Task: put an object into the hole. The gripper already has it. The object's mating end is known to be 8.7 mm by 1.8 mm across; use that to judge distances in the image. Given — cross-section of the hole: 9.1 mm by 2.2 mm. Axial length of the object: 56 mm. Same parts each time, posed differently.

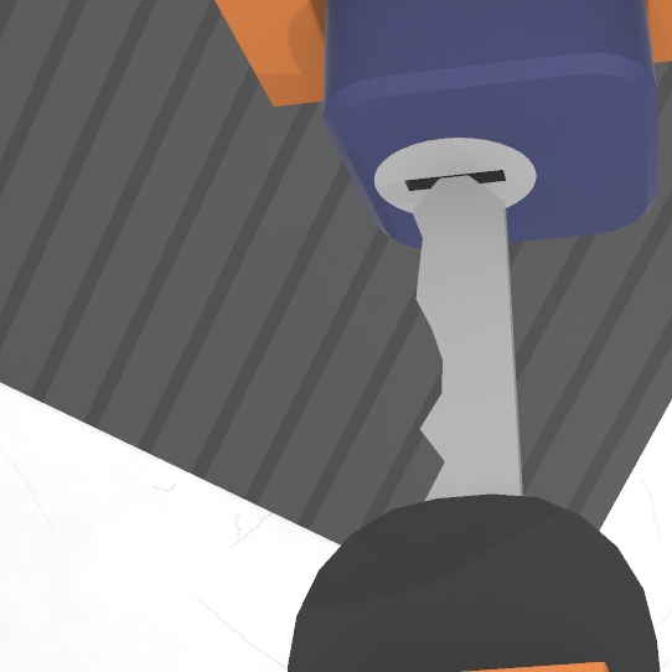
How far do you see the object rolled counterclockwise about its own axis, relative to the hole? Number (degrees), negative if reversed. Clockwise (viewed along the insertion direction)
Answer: 0
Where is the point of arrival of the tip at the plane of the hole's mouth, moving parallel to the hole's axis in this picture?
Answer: (455, 180)
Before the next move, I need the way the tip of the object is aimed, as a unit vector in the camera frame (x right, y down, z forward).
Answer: [-0.05, -0.89, 0.45]

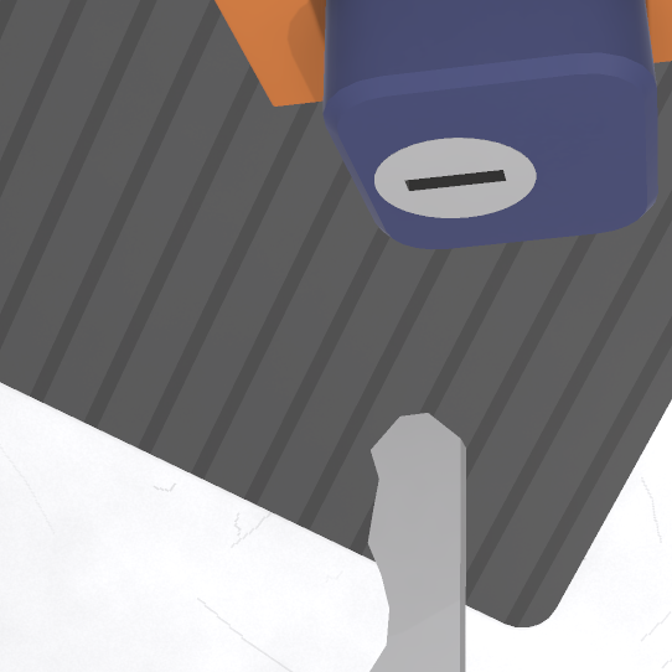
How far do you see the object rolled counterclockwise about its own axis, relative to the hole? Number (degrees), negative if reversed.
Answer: 5
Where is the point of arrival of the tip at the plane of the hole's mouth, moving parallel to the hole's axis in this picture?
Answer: (413, 229)
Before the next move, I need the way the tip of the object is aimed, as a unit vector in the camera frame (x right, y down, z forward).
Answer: [-0.02, -0.78, 0.62]

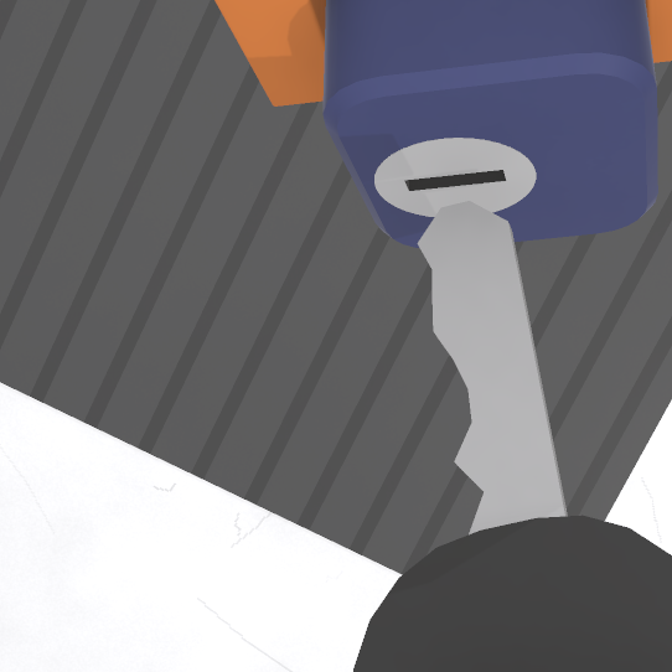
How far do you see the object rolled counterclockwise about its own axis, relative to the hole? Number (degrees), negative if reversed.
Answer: 3
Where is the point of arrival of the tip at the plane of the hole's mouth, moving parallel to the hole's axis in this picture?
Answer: (456, 180)
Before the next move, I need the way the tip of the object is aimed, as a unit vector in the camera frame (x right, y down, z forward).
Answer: [-0.17, -0.86, 0.48]

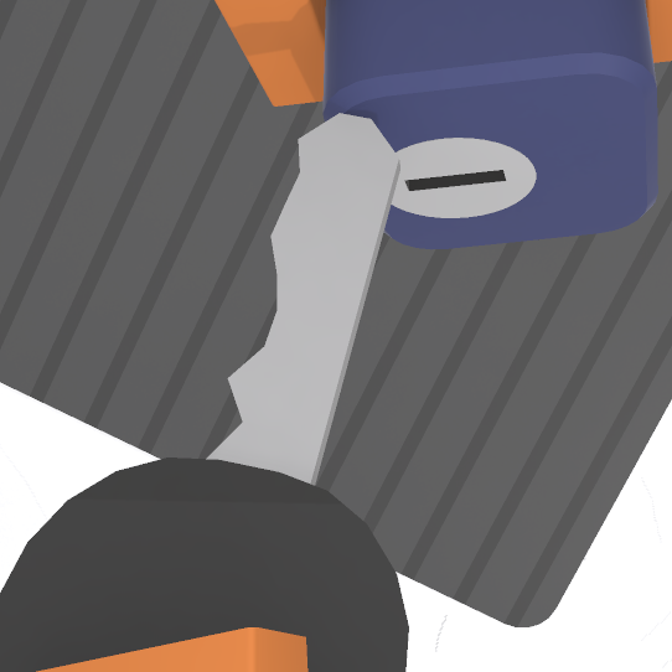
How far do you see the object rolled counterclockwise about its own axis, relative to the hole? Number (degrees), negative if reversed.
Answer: -9
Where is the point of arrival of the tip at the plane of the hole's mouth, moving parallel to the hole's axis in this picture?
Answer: (356, 116)
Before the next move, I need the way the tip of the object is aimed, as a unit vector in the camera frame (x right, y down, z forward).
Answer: [0.20, -0.89, 0.41]

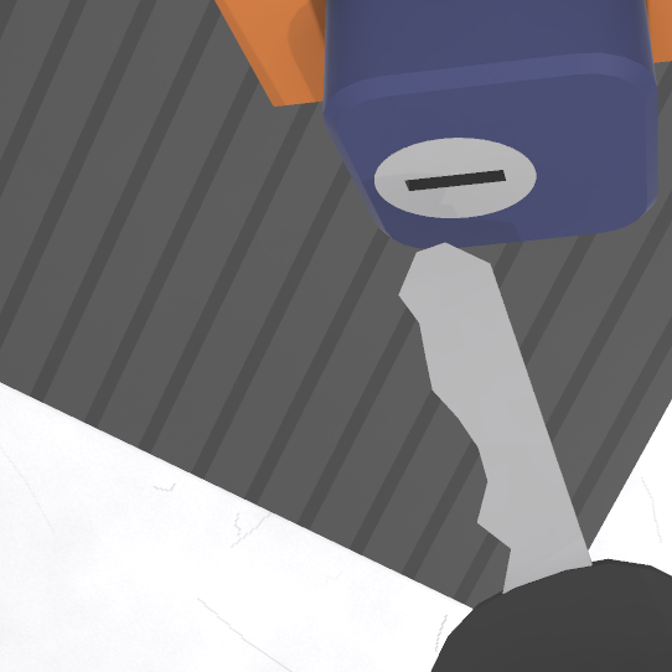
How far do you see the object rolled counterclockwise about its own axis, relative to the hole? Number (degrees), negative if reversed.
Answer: -1
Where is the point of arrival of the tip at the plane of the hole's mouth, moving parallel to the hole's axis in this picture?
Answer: (430, 174)
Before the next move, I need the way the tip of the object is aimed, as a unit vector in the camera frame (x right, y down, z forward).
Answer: [-0.32, -0.93, 0.17]

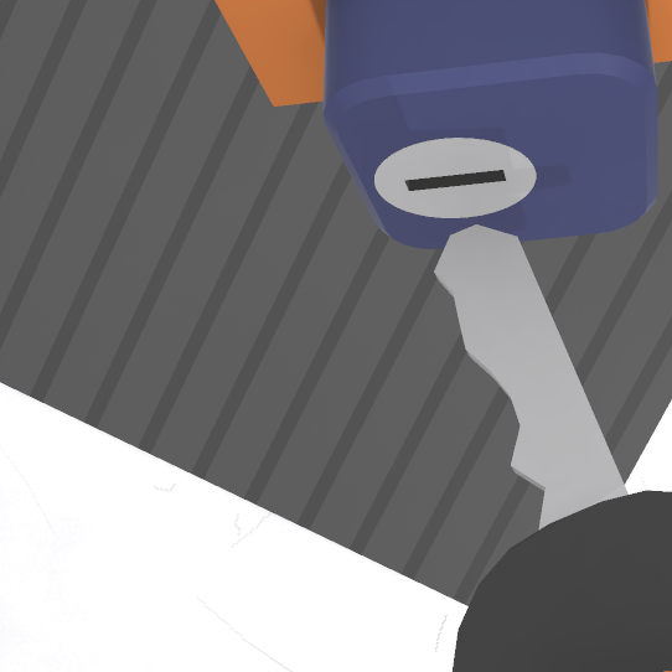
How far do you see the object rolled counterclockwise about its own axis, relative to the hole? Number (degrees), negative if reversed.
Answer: 4
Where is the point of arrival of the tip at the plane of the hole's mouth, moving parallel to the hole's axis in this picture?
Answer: (464, 203)
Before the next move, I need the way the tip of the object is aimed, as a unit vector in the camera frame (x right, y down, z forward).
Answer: [-0.33, -0.77, 0.55]

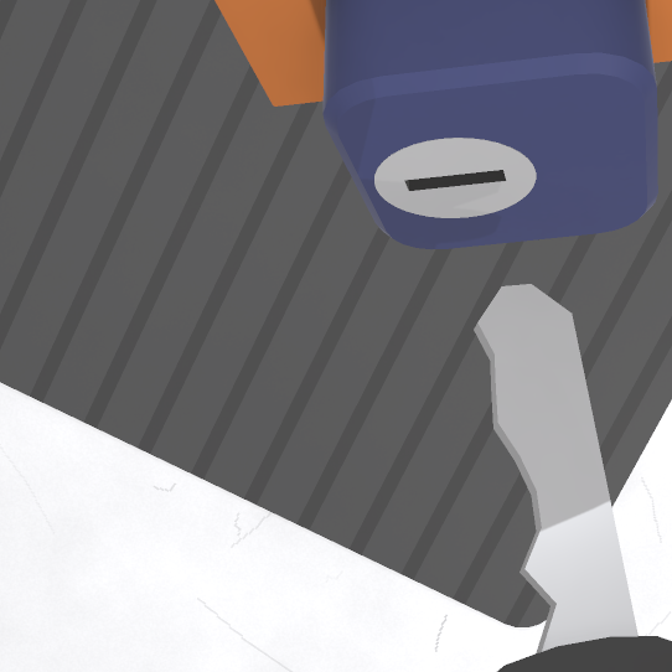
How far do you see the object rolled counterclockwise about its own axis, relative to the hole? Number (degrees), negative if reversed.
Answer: -19
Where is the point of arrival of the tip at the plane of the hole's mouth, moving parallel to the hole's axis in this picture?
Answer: (507, 174)
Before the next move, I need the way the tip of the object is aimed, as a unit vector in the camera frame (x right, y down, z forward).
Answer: [-0.17, -0.91, 0.39]
